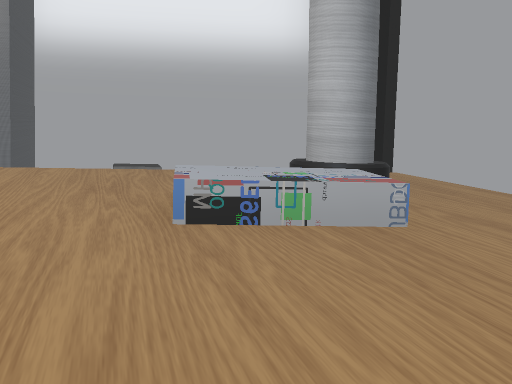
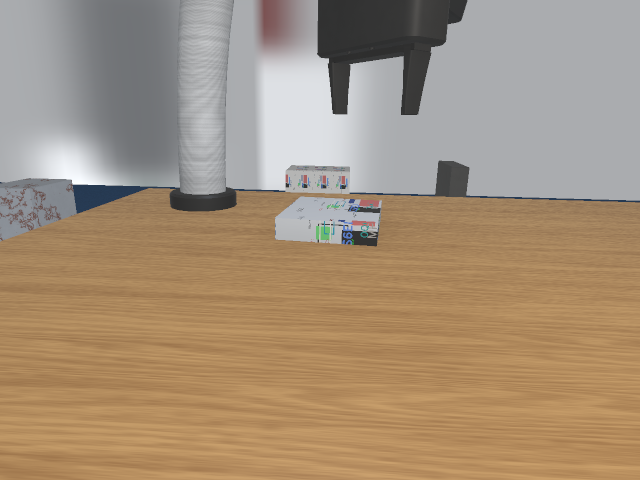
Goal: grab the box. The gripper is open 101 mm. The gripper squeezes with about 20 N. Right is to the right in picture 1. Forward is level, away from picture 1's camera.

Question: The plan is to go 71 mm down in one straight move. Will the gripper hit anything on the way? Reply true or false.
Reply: false
